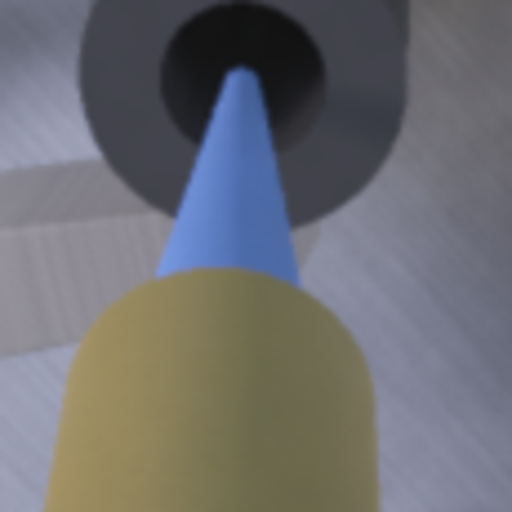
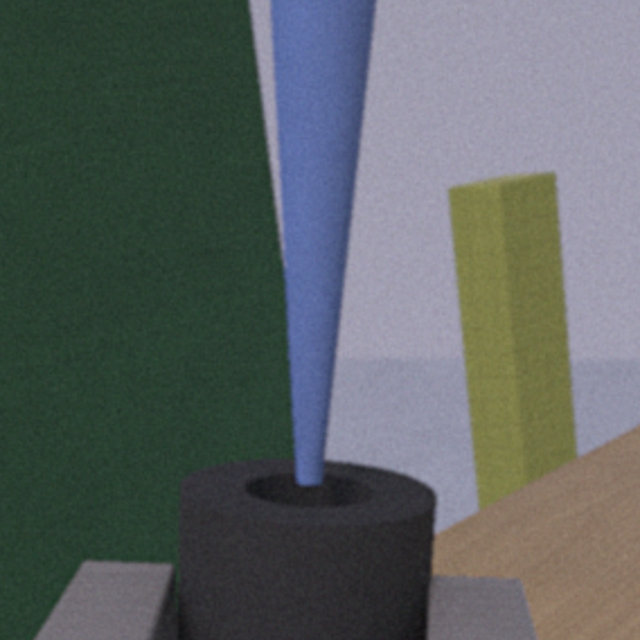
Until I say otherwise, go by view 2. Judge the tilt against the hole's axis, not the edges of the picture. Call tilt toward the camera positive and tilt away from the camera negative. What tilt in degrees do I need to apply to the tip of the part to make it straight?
-2°
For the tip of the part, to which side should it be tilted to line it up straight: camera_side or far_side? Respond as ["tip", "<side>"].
["tip", "far_side"]
